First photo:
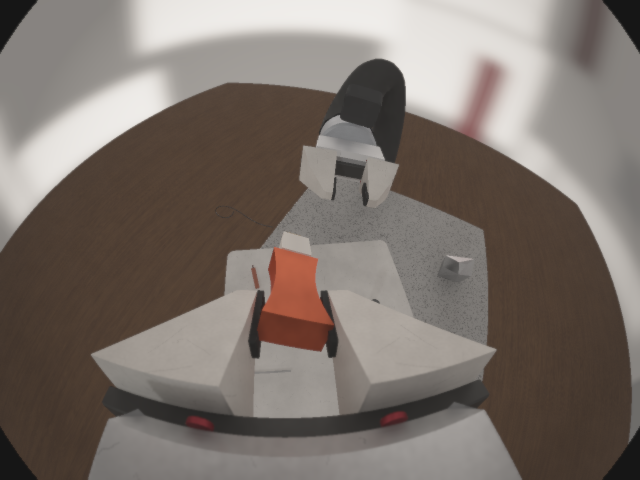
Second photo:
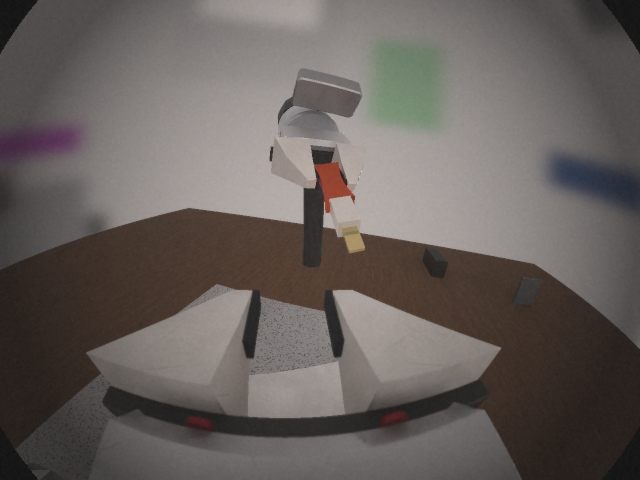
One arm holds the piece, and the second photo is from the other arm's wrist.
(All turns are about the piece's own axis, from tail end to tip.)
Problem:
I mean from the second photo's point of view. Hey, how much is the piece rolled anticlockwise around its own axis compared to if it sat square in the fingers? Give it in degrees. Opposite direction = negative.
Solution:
16
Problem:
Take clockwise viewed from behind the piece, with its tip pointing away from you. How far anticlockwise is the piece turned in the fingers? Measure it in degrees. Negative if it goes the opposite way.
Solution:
-16
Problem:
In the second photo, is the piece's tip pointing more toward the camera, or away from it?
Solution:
Toward
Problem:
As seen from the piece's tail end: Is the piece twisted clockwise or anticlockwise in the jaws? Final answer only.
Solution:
Clockwise
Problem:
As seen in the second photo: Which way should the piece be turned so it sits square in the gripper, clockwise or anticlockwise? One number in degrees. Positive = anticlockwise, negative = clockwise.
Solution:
-16
